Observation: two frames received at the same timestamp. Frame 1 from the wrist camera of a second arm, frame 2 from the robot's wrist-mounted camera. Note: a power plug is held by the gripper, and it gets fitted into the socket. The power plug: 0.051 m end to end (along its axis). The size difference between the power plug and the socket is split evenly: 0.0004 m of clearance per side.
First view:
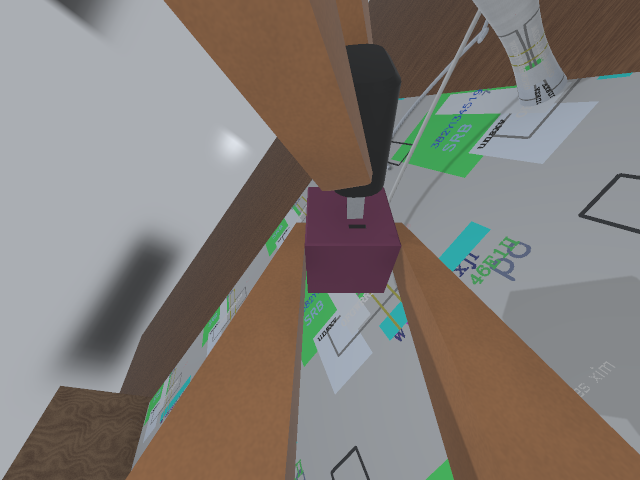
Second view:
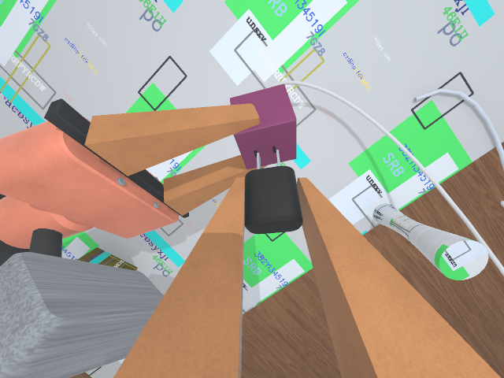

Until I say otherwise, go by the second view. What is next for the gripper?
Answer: Swing the power plug's tail end 5° to the right and 4° further from the camera, pivoting on its tip. Move the power plug 1.5 mm to the left and 1.2 mm further from the camera. Then push it straight in.
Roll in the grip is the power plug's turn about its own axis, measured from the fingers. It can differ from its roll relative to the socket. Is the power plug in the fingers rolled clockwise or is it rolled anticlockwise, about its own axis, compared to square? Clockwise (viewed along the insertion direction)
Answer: Anticlockwise
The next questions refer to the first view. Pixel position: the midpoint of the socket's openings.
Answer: [355, 215]
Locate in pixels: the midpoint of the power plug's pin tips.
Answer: [353, 206]
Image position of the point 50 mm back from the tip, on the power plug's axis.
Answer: [359, 68]
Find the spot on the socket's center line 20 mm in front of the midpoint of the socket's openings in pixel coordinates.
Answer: [361, 174]
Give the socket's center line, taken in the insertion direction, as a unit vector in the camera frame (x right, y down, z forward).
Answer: [0.00, 0.67, 0.74]
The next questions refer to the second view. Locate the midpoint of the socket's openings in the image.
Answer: [265, 151]
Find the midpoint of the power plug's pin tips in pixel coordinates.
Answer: [268, 154]
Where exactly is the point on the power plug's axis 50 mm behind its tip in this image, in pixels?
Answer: [273, 224]
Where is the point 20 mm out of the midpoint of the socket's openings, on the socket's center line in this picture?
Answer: [270, 175]
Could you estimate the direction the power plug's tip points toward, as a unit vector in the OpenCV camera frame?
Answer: [-0.01, -0.83, 0.56]
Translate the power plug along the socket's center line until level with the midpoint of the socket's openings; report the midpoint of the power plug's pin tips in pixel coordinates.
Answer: [267, 150]
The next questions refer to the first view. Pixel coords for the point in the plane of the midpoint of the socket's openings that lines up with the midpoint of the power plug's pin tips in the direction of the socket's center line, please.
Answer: [352, 213]
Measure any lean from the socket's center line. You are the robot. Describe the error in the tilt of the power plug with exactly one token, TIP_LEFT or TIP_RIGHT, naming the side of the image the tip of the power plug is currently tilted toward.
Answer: TIP_RIGHT
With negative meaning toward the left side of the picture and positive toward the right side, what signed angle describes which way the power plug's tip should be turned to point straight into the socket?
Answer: -3°
